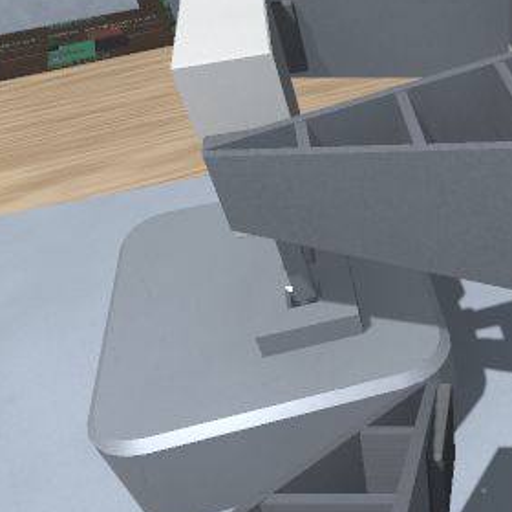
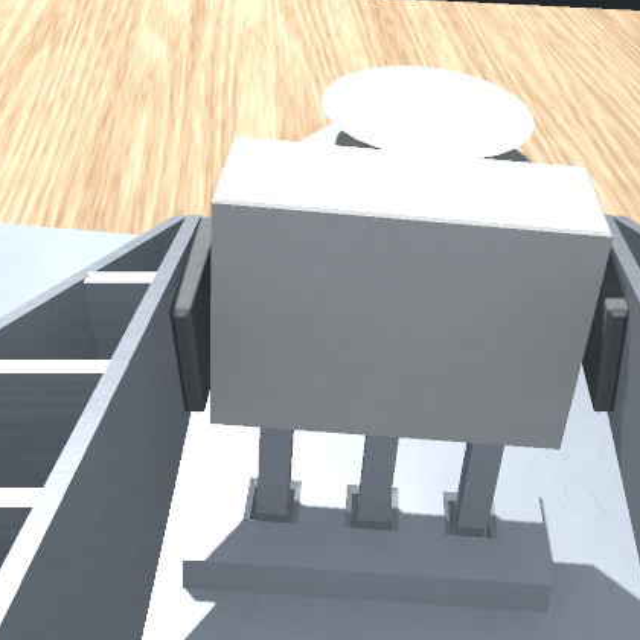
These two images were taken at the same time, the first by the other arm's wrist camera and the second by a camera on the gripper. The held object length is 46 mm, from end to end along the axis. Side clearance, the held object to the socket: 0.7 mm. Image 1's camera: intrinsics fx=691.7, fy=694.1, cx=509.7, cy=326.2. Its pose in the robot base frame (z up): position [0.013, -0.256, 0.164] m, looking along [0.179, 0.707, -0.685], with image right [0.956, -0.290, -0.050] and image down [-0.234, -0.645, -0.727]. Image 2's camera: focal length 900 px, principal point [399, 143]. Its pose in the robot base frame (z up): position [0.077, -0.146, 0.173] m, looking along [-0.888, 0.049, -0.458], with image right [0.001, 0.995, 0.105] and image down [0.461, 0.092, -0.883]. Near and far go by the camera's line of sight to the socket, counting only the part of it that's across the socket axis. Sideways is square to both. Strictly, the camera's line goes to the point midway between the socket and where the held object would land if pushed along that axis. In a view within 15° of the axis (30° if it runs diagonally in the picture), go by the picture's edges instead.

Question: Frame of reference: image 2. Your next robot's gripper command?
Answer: It's lined up and straight, so push it straight in.
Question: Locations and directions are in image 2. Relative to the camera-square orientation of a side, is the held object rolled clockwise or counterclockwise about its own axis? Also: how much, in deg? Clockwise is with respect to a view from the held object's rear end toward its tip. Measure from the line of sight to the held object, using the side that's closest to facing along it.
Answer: Counterclockwise, 4°
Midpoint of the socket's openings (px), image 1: [298, 256]
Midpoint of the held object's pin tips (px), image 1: [300, 255]
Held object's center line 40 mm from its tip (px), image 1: [233, 50]
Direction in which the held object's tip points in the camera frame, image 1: [0.05, 0.72, 0.69]
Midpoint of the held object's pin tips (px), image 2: [372, 508]
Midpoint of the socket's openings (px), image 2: [372, 507]
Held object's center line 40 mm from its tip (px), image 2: [407, 231]
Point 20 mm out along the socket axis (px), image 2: [388, 381]
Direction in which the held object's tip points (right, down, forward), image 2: [-0.10, 0.88, 0.46]
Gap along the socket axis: 0.2 mm
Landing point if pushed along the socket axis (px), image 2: [372, 510]
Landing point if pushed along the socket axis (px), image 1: [300, 255]
